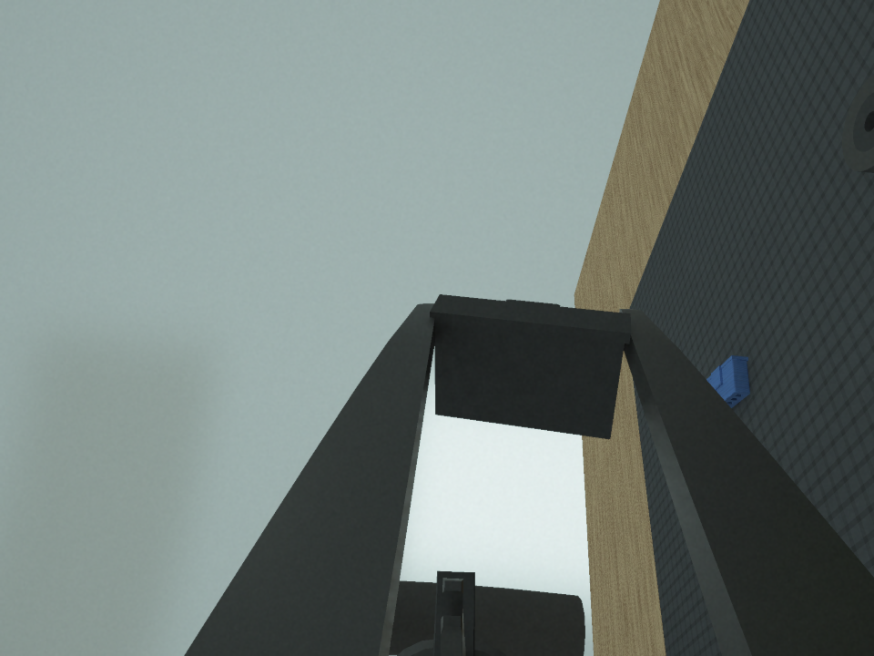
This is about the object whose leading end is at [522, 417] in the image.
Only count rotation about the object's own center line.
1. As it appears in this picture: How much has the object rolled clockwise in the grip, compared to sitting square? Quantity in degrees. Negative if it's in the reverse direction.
+10
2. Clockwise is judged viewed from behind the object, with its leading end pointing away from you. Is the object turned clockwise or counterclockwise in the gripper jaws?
clockwise
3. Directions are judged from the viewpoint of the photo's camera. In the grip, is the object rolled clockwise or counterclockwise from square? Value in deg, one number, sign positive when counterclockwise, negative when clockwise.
-10
